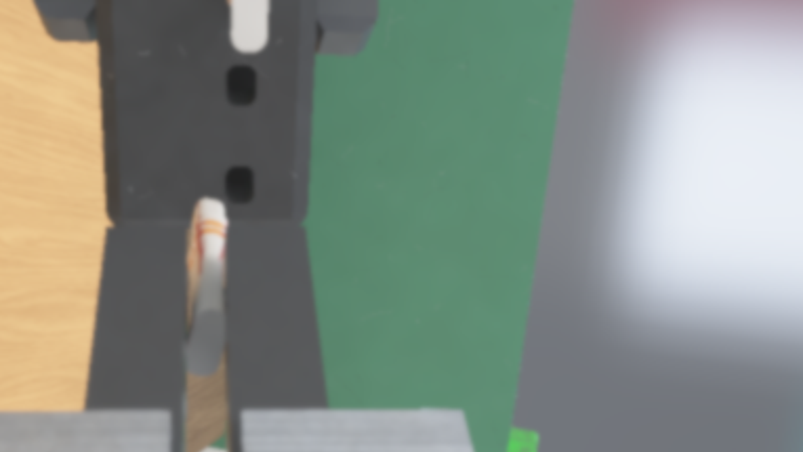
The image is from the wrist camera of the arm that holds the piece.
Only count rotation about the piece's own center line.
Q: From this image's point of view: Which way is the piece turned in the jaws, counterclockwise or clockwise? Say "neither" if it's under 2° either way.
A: clockwise
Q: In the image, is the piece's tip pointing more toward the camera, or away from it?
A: away
